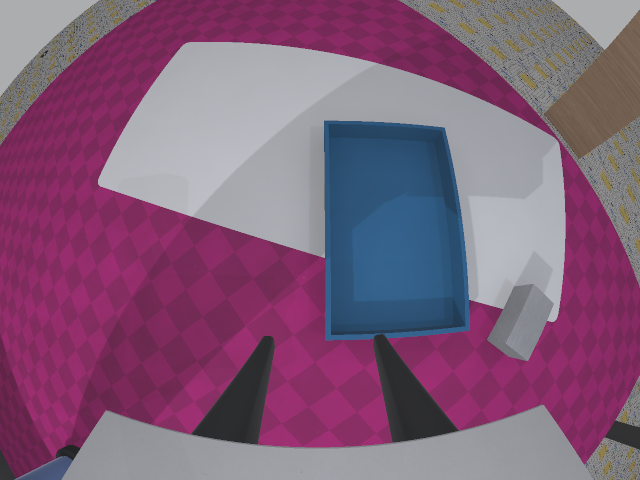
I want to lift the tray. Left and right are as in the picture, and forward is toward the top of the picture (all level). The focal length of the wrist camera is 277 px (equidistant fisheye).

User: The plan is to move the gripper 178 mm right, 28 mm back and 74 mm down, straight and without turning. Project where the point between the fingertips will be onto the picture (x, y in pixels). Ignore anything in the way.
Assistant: [521, 342]

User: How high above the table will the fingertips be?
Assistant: 21 mm

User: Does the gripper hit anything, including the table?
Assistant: Yes.

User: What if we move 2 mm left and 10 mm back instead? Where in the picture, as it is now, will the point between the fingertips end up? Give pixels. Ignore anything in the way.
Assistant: [319, 363]

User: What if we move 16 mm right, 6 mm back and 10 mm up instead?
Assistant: [358, 358]
